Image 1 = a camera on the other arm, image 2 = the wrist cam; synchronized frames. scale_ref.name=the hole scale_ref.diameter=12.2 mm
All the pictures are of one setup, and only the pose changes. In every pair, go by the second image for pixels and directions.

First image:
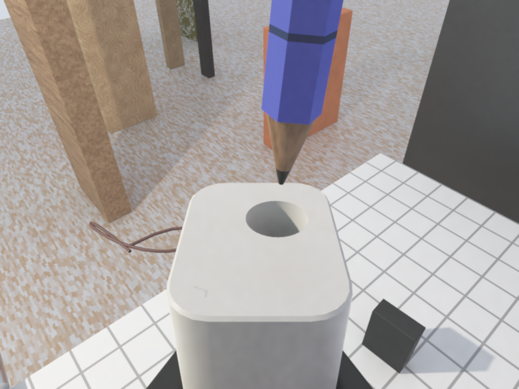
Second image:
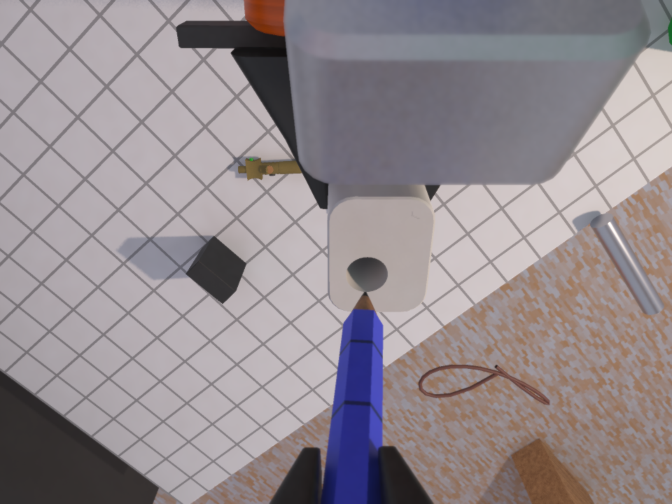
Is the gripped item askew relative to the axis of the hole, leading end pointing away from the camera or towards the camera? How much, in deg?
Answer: 5° away
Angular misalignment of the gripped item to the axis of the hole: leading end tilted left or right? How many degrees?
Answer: 4° right
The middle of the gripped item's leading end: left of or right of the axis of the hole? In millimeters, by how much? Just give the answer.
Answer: 1 mm left
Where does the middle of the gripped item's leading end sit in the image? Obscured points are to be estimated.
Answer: (365, 293)
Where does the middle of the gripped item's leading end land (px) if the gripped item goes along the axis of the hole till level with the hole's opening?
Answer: (364, 279)

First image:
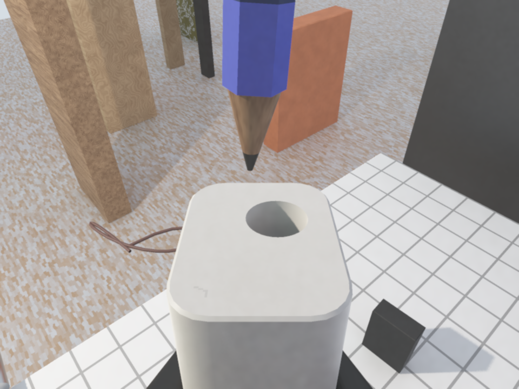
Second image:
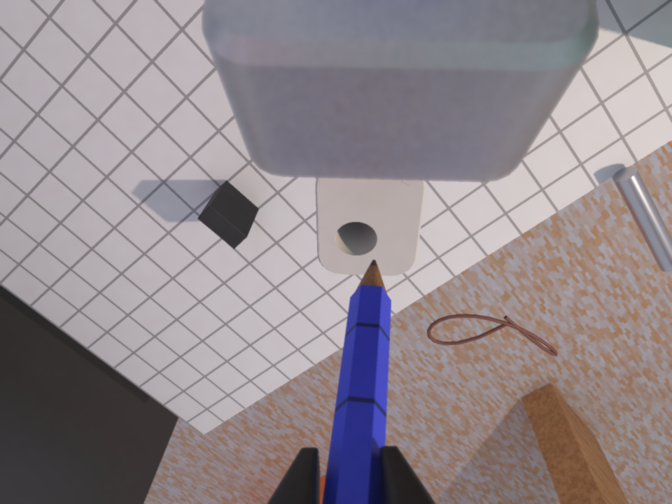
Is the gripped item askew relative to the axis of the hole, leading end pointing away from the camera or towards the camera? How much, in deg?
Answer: 0°
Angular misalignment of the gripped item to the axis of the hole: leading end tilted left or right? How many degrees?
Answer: 4° right
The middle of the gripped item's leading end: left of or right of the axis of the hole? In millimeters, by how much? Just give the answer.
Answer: 5 mm right
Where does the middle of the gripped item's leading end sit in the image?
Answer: (374, 261)
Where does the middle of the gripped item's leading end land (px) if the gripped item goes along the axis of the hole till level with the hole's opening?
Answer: (373, 235)

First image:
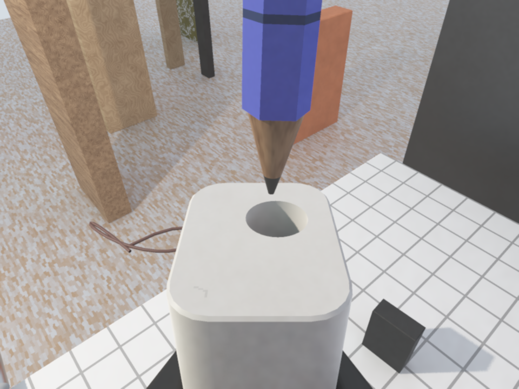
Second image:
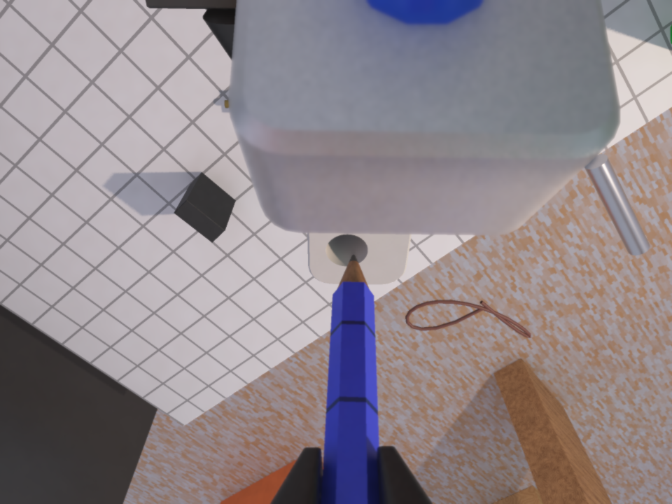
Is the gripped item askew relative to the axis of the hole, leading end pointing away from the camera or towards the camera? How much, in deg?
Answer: 1° away
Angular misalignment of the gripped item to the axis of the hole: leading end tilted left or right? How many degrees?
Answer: 2° right
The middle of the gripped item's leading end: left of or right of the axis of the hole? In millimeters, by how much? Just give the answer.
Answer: 2 mm right
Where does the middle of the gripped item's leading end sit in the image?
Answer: (353, 256)
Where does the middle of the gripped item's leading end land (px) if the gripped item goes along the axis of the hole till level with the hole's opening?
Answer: (352, 232)

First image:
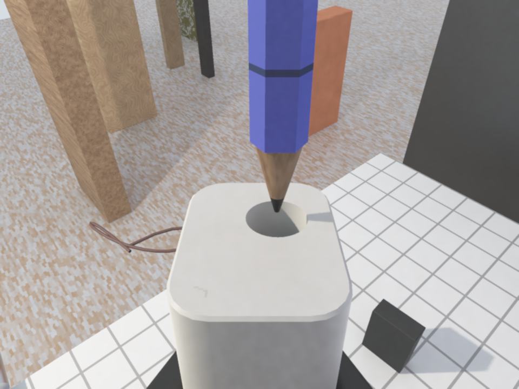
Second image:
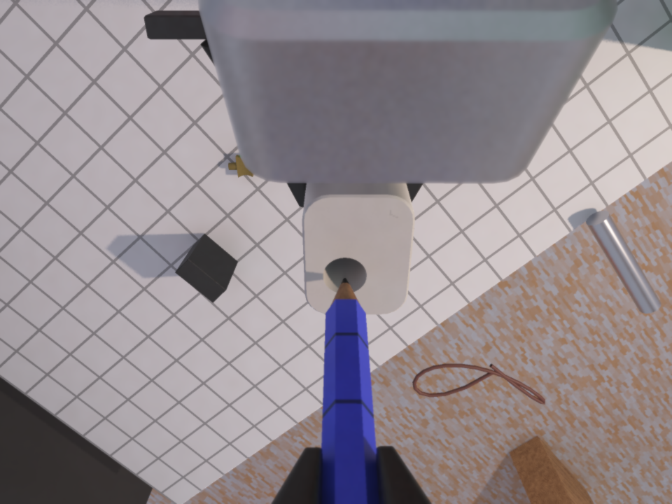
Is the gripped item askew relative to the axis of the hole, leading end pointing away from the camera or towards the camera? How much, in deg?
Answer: 0°
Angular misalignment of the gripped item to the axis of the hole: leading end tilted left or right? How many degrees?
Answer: 0°
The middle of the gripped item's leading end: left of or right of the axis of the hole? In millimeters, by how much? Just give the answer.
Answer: 0 mm
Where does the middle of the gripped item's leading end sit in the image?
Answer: (344, 279)
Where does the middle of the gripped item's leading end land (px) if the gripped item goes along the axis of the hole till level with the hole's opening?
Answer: (344, 276)
